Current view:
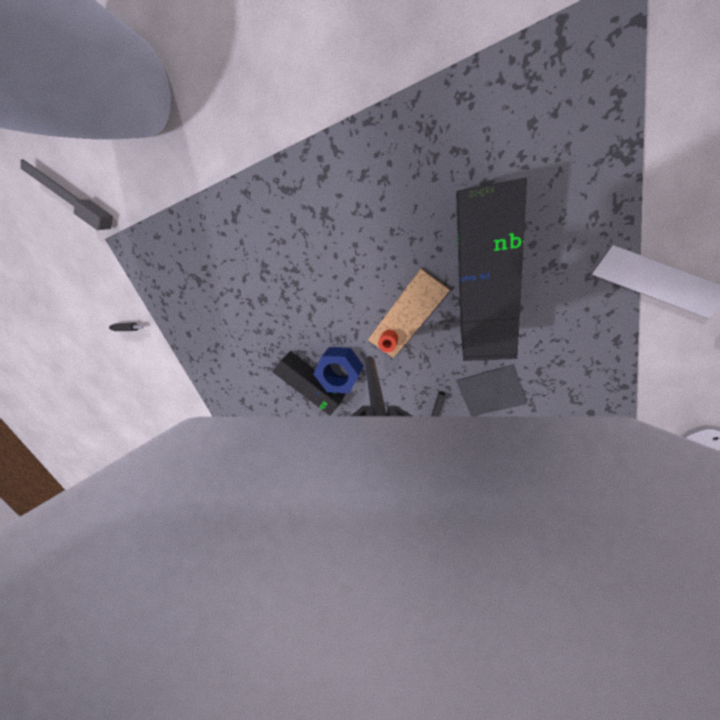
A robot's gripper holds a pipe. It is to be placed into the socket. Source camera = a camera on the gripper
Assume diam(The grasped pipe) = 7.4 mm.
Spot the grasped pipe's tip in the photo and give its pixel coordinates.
(369, 360)
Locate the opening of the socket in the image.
(387, 344)
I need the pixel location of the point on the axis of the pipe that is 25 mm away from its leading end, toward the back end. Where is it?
(371, 371)
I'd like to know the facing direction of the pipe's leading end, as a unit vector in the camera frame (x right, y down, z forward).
[-0.02, -0.30, 0.95]
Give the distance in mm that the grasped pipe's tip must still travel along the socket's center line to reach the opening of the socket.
34.9 mm
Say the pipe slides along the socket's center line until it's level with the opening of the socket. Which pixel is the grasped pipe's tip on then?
(378, 341)
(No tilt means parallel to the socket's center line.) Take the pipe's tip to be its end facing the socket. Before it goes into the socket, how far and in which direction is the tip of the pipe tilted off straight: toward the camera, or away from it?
15° away from the camera
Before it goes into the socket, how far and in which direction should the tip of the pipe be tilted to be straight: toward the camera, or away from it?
15° toward the camera
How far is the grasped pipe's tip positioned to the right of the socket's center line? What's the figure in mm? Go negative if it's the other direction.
-7.3
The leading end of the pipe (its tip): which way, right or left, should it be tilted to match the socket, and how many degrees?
Right, 11°
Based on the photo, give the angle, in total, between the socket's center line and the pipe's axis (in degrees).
19 degrees
